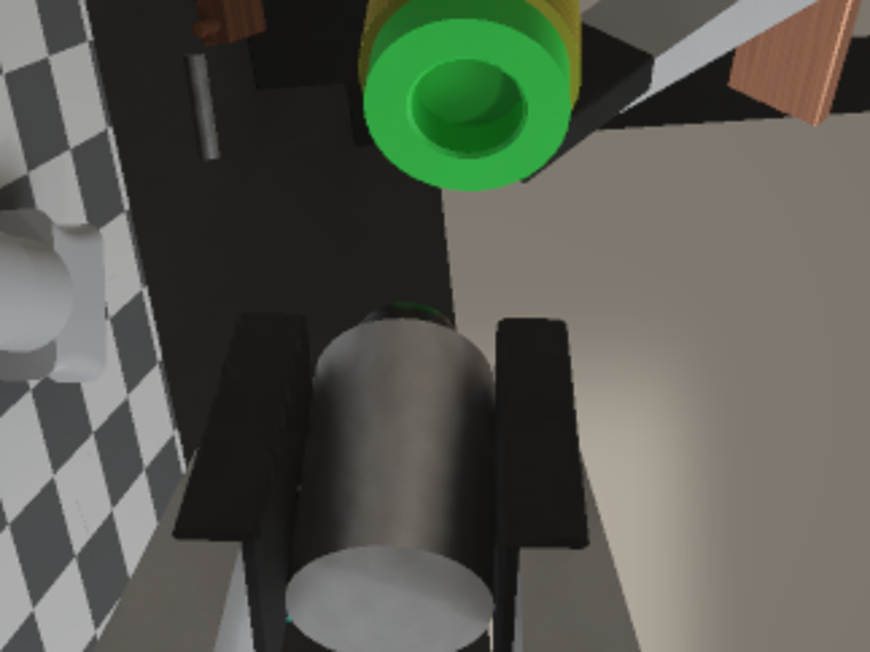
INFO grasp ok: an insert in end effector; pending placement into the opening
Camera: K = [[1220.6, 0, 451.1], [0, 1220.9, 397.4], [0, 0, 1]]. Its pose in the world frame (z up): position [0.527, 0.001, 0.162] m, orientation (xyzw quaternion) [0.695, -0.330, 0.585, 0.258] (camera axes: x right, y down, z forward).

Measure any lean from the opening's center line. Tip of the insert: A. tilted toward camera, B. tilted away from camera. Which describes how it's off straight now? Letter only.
B
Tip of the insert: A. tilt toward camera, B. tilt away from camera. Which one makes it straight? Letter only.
A
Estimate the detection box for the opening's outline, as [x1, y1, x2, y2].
[410, 62, 523, 155]
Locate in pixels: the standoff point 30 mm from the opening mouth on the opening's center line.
[454, 266]
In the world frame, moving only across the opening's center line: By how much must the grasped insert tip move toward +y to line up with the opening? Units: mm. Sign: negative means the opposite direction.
-1.7
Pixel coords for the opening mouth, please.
[466, 110]
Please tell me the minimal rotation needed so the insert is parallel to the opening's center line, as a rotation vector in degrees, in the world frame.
[0, -2, 2]
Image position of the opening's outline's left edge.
[410, 104]
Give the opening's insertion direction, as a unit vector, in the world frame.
[1.00, 0.00, -0.04]
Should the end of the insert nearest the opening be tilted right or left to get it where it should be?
right
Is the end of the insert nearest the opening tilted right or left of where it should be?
left
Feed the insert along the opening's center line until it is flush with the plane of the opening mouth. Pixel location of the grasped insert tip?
[432, 102]
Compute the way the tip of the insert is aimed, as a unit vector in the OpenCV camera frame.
[0.02, -0.74, 0.68]
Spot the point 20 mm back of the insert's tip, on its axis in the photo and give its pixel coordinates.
[397, 482]
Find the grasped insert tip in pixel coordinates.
[407, 338]
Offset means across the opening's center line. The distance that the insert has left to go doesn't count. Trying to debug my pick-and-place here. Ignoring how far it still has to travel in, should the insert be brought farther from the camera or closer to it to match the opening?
Farther
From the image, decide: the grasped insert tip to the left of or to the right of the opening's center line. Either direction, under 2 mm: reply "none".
Left
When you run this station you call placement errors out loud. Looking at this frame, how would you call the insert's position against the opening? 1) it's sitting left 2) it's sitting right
1
